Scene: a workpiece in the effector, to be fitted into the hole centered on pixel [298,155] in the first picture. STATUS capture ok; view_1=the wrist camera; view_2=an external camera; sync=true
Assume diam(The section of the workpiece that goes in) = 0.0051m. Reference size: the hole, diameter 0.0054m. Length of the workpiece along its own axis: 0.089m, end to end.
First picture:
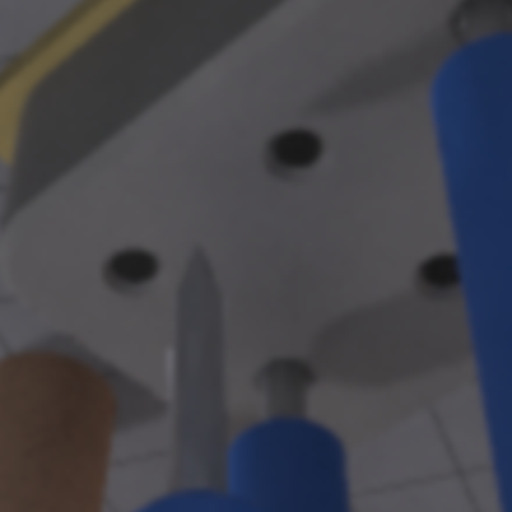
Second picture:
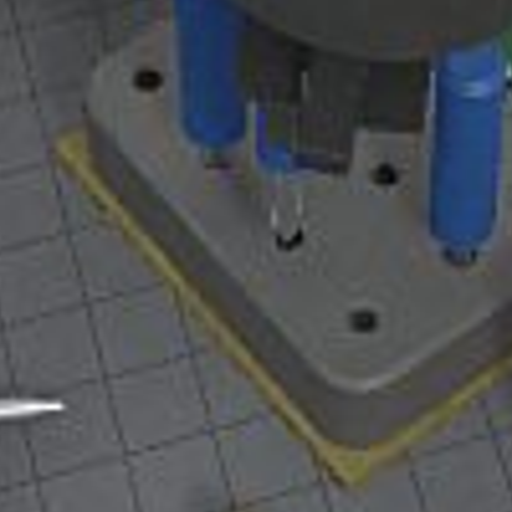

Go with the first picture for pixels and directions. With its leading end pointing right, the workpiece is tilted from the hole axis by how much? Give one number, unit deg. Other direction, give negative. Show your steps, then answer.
Leading end at x=198, y=247
20 mm back along its center line: x=198, y=406
If it were straight, that would be at x=194, y=402
The difference has a component of 3.2 px right
At about 11.26 px/mm, that's 3.2 / 11.26 = 0.3 mm
Its tail end leans asin(0.3 / 20) = 1° that way, so its leading end points left
Answer: -1
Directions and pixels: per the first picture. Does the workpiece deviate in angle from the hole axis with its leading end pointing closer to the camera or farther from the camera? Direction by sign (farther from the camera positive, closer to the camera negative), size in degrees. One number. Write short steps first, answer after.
If it were straight, the workpiece would be seen about 43° from end-on
It's seen about 45° from end-on
Its tail end leans 45 - 43 = 2° farther from the camera, so its leading end points closer to the camera
Answer: -2
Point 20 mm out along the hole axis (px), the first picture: x=305, y=290
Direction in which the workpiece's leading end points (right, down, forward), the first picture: [0.00, -0.67, 0.74]
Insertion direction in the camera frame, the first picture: [0.02, -0.65, 0.76]
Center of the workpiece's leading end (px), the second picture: x=286, y=243
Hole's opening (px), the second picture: x=288, y=234
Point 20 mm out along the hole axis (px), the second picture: x=288, y=180
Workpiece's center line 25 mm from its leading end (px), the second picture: x=289, y=172
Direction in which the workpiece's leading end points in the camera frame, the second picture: [-0.11, 0.62, 0.77]
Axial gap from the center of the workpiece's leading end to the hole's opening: 13.0 mm
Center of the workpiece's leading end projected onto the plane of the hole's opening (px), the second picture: x=287, y=277
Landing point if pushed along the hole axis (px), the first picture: x=200, y=162
